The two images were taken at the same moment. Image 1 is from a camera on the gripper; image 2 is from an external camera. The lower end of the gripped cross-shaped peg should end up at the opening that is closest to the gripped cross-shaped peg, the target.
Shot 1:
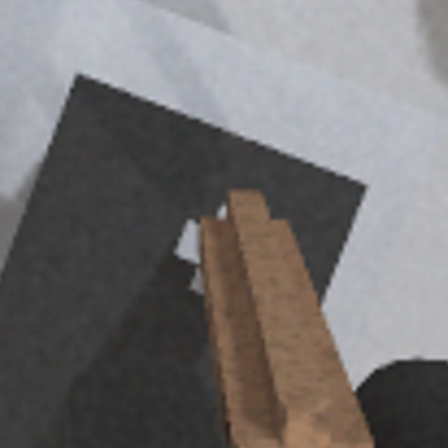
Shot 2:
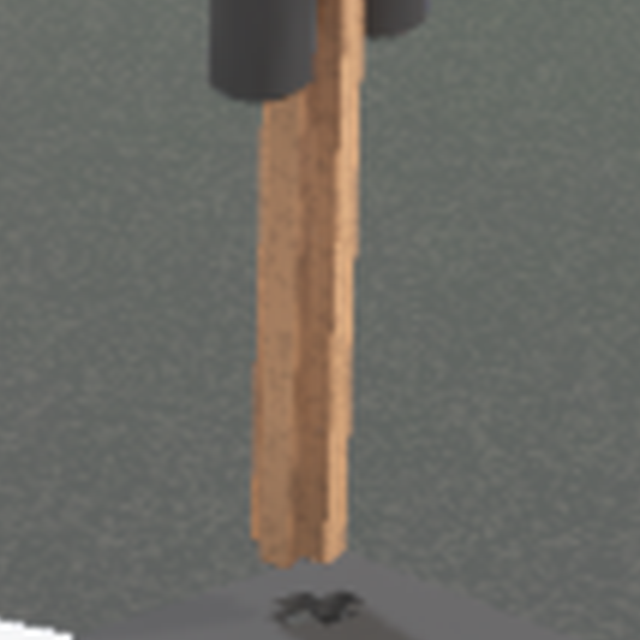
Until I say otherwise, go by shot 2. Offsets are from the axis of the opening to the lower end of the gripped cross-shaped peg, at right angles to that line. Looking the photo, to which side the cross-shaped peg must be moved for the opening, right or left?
Right
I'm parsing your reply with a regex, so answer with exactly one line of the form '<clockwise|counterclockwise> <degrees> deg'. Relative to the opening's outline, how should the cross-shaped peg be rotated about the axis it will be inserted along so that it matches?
clockwise 20 deg
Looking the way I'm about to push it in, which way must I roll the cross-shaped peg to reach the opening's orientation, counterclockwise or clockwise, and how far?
Clockwise, 20°.
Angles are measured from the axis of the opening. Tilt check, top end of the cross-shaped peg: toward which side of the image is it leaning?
Right
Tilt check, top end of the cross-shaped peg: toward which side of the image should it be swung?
Left
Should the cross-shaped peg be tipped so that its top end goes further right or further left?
left
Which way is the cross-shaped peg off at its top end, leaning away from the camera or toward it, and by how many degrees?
Toward the camera, 12°
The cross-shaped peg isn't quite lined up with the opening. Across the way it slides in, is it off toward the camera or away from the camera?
away
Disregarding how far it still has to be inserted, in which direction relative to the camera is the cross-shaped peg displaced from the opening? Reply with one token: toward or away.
away
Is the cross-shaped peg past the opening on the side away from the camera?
Yes
